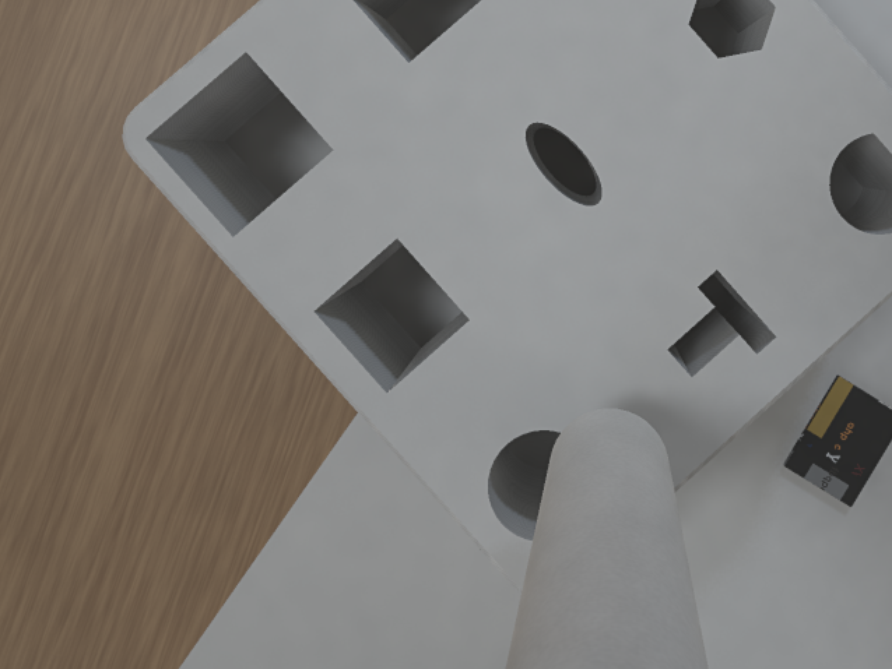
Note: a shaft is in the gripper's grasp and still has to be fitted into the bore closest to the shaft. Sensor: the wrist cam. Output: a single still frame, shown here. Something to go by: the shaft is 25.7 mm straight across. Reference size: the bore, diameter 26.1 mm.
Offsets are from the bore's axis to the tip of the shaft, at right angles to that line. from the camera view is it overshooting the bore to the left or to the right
to the right
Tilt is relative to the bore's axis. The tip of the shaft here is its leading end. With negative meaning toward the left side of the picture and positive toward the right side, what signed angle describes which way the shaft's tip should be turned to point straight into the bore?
-2.5°
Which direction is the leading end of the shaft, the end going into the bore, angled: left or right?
right
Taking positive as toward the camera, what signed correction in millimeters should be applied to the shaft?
-10.1 mm
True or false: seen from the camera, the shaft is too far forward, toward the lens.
True
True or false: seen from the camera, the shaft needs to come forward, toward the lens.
False
